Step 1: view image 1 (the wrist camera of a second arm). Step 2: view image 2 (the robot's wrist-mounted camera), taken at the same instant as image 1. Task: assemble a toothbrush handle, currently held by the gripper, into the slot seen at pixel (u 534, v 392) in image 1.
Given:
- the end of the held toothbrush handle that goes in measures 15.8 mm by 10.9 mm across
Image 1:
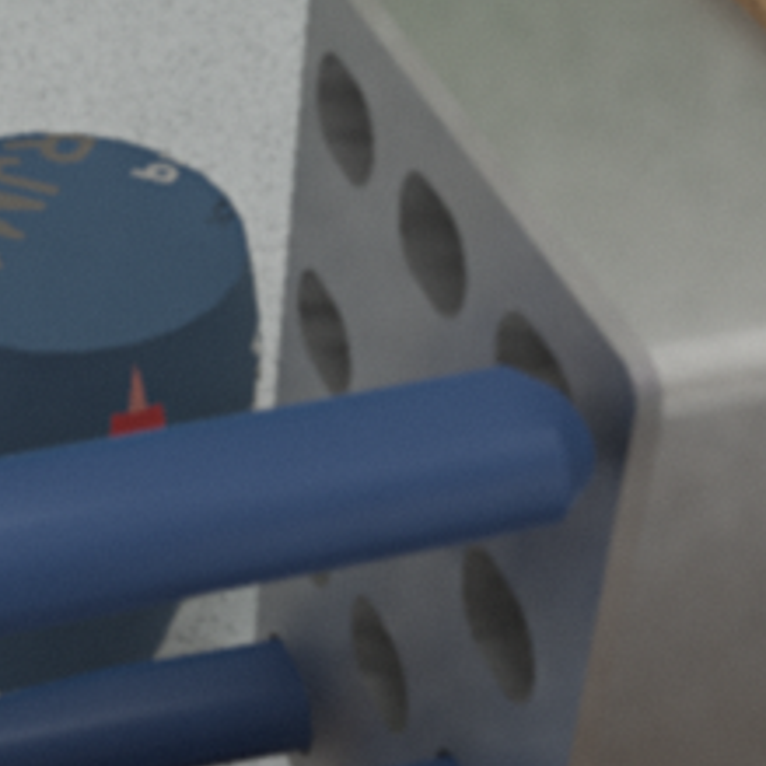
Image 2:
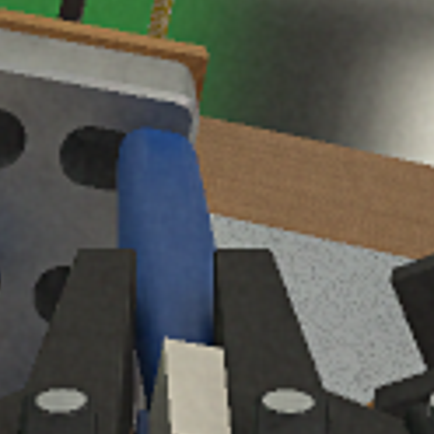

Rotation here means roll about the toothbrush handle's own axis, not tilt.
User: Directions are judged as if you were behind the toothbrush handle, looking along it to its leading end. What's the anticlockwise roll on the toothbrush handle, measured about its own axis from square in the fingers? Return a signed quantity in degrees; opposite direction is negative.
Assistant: -11
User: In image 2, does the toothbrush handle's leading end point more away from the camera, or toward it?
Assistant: away
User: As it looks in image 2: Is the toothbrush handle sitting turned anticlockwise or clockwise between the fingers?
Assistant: clockwise
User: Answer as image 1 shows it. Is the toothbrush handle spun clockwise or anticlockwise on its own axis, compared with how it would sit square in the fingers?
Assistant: clockwise
